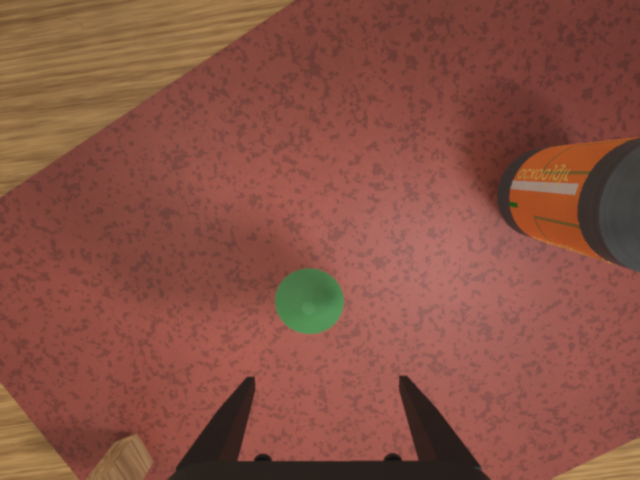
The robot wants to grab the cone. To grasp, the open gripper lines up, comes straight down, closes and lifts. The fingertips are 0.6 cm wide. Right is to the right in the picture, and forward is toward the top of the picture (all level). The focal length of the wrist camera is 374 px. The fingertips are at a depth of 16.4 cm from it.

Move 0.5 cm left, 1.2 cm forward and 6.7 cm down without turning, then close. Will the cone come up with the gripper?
No.
